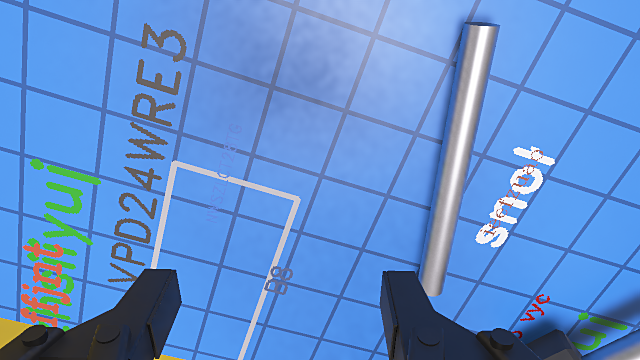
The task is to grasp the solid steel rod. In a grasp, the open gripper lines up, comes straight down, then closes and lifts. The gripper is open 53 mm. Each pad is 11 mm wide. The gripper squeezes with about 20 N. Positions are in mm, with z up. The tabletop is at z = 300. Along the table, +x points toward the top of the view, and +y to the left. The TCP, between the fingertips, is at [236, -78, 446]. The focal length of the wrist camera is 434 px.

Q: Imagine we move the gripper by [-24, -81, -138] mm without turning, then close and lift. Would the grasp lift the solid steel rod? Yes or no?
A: Yes

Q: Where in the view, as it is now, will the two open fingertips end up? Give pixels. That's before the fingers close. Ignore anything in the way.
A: [397, 156] and [490, 157]

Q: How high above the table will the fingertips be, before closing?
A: 8 mm
